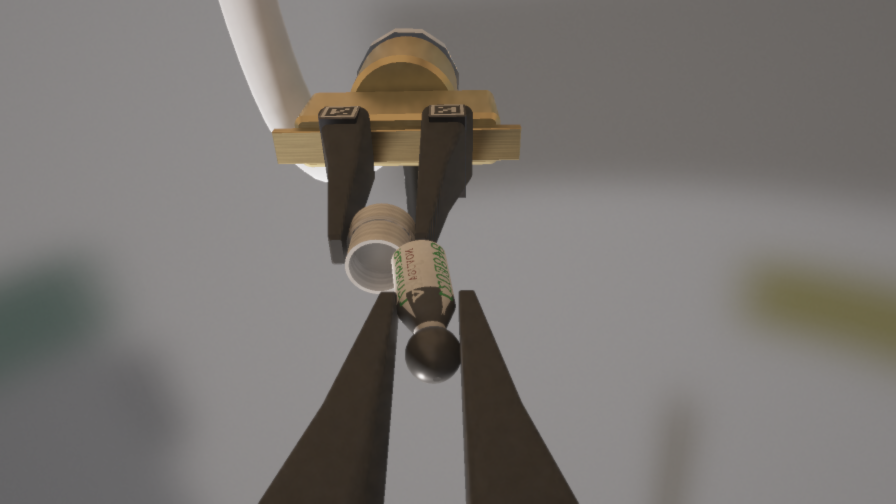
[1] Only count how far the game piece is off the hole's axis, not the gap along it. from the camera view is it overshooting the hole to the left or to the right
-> to the right
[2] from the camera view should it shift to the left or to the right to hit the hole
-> to the left
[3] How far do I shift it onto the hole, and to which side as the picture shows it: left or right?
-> 13.1 mm to the left
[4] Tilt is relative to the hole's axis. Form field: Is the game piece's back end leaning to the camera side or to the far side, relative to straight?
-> The back end leans 13° to the far side.
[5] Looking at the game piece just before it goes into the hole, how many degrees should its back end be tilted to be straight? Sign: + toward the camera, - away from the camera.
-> +13°
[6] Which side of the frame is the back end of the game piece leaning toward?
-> Right
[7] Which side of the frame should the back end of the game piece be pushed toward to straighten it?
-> Left
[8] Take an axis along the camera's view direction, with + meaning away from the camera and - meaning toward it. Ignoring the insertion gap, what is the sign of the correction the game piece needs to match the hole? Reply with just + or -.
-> +
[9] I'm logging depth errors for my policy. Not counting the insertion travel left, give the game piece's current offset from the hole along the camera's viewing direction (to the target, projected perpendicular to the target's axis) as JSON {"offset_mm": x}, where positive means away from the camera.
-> {"offset_mm": -8.8}
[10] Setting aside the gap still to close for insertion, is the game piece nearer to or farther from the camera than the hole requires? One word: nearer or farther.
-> nearer
